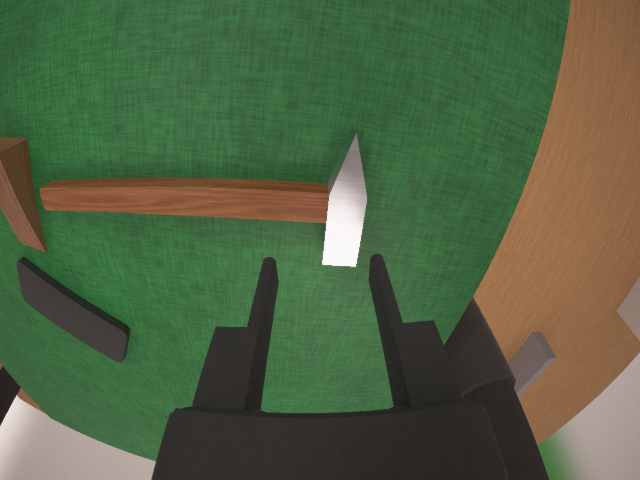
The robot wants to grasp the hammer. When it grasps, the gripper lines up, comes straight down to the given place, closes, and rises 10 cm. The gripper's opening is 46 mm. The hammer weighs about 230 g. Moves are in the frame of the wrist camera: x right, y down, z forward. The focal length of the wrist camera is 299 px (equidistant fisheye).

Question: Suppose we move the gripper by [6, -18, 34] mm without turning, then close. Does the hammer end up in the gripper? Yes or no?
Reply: Yes

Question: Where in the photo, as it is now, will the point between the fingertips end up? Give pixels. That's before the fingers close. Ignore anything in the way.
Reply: [332, 235]

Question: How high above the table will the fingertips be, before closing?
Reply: 6 mm

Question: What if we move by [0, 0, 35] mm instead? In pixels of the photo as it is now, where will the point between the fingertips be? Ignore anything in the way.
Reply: [322, 264]

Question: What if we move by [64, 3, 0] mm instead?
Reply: [444, 273]
